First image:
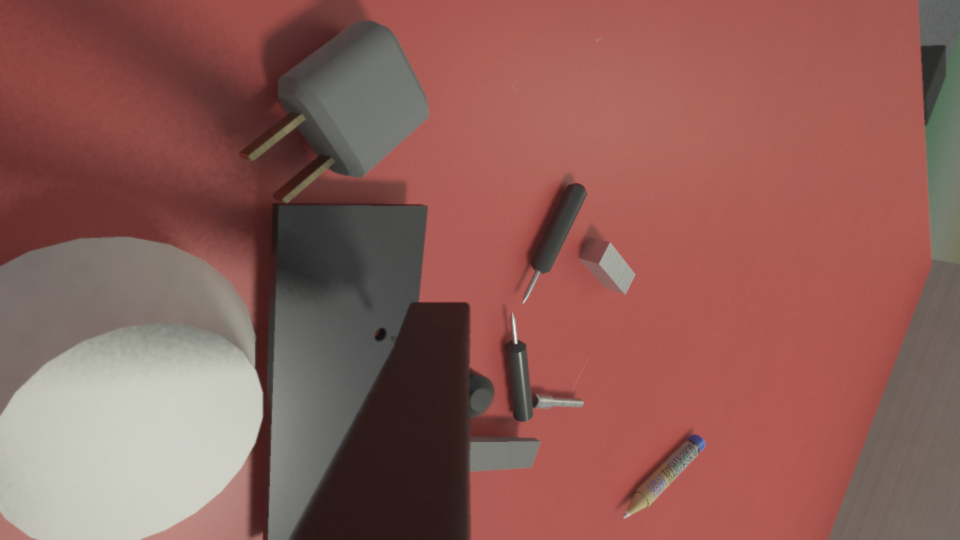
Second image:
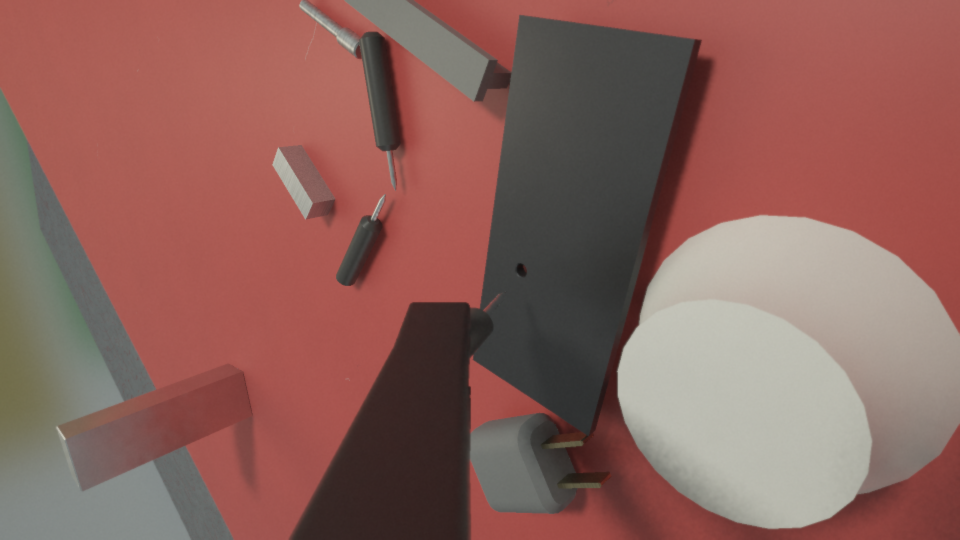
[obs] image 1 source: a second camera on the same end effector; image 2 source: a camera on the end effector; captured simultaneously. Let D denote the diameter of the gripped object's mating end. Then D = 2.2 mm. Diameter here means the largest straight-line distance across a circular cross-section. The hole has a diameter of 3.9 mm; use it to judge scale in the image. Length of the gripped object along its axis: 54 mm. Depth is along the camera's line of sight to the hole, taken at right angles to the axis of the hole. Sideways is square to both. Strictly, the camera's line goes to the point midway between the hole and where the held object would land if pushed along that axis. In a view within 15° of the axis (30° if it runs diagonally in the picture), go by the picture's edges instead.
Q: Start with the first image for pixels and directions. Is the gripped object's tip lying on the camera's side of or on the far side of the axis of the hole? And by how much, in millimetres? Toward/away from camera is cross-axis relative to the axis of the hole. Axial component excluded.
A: Camera's side, 3.8 mm

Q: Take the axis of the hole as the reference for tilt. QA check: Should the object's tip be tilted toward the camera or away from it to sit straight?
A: The tip should be tilted 17° toward the camera.

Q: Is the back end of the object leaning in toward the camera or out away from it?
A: toward

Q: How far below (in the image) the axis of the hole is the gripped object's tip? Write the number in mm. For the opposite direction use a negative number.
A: -1.0

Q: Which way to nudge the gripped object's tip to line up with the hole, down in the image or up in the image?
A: Down
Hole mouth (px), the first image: (380, 334)
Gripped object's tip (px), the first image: (391, 336)
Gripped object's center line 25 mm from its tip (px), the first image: (425, 360)
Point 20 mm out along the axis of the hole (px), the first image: (421, 358)
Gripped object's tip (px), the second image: (506, 291)
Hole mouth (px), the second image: (520, 270)
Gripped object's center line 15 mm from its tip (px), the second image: (480, 319)
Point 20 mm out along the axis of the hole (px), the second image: (473, 289)
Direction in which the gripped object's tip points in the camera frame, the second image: [0.48, -0.45, 0.75]
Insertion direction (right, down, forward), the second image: [0.68, -0.25, 0.69]
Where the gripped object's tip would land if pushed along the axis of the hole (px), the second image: (526, 283)
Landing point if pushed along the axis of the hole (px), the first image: (374, 326)
